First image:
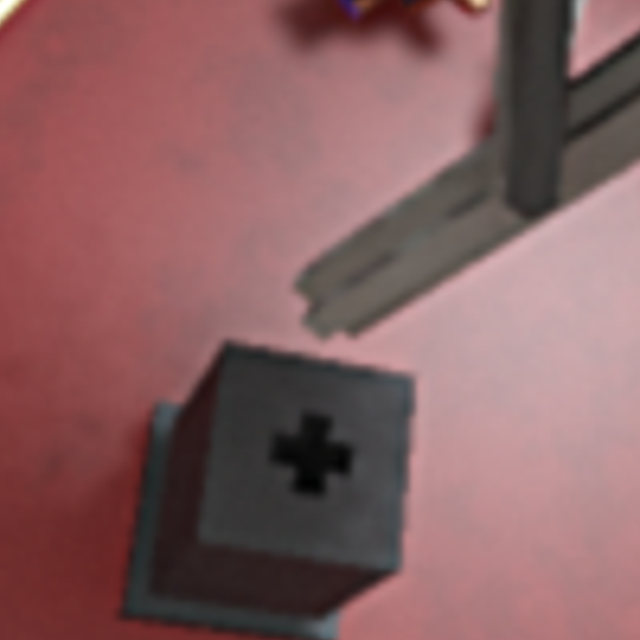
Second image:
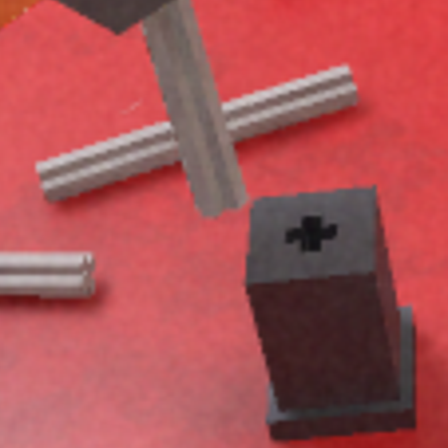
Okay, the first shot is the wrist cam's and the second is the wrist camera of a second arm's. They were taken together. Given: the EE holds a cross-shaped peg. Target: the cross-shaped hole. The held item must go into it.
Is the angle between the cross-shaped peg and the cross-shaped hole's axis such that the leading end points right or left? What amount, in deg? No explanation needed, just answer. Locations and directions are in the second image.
2 degrees right

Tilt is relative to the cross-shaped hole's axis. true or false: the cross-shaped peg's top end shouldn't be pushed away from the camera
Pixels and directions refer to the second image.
true

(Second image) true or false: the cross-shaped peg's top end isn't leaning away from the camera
false

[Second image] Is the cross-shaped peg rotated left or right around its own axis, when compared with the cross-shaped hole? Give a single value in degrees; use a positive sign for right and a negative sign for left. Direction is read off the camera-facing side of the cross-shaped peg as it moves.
-24

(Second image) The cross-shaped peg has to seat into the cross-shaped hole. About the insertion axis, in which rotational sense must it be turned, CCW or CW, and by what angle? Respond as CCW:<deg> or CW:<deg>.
CCW:24
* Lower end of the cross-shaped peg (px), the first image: (327, 303)
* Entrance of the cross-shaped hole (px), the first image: (312, 454)
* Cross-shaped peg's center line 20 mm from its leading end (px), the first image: (452, 221)
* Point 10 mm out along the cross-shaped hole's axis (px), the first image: (339, 426)
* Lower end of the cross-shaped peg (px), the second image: (223, 206)
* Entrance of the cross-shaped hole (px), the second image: (311, 233)
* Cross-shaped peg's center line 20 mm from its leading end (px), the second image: (187, 85)
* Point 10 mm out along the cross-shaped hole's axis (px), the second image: (300, 185)
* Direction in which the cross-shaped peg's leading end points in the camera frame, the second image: [0.20, 0.85, 0.48]
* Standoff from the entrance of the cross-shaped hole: 9.6 mm
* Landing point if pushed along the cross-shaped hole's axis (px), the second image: (235, 251)
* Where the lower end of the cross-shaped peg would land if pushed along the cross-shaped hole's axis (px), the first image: (302, 335)

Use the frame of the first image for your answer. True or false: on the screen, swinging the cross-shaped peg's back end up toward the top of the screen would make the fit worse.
True

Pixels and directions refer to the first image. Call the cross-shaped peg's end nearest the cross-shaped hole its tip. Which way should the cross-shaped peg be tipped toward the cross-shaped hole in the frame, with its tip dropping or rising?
rising
